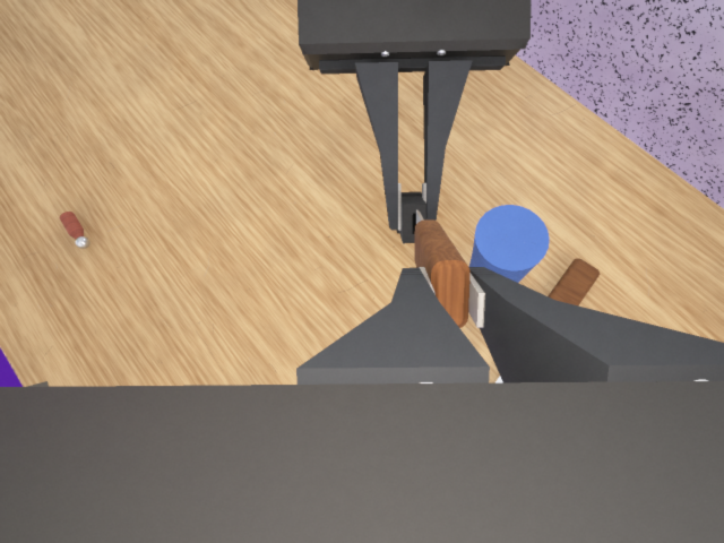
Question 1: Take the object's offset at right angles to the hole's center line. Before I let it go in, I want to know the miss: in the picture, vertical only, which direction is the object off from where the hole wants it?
Up
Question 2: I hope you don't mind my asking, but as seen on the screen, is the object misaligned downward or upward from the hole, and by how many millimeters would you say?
Upward, 5.3 mm
